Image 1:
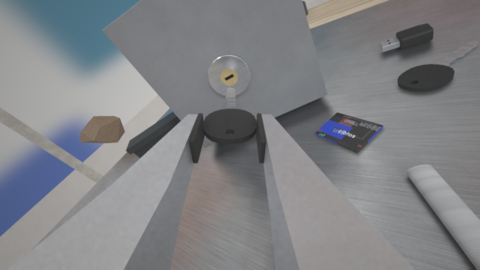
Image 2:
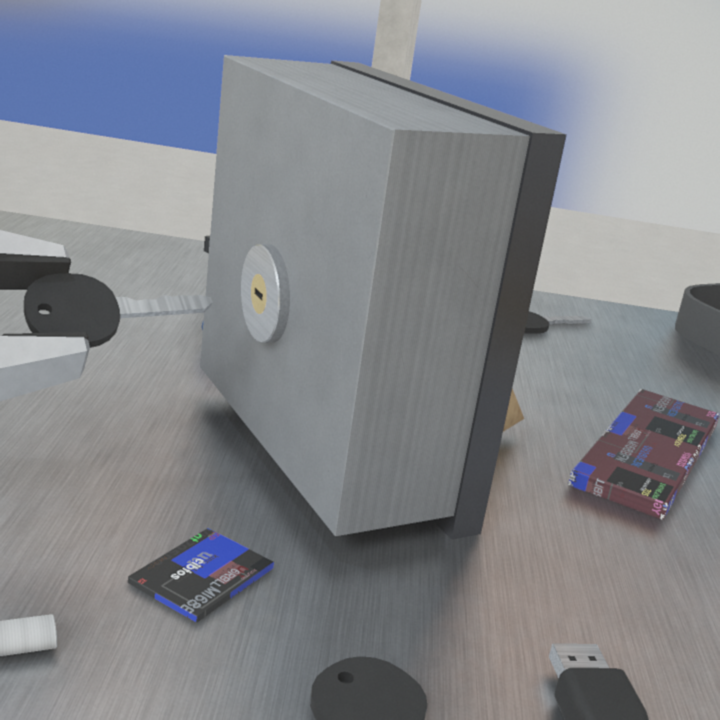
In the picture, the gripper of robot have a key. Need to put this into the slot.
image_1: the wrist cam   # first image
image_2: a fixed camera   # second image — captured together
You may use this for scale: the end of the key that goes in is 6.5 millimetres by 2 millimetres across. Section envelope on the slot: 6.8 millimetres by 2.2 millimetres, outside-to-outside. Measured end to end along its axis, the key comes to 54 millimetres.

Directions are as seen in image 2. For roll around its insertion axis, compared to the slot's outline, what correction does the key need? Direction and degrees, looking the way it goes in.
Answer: Counterclockwise 28°
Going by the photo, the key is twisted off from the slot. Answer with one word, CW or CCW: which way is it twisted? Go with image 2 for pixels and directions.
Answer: CW
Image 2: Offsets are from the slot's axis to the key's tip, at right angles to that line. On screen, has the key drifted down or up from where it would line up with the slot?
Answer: Down
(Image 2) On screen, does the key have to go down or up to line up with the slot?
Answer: Up
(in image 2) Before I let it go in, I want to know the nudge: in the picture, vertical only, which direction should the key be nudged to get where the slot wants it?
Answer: Up
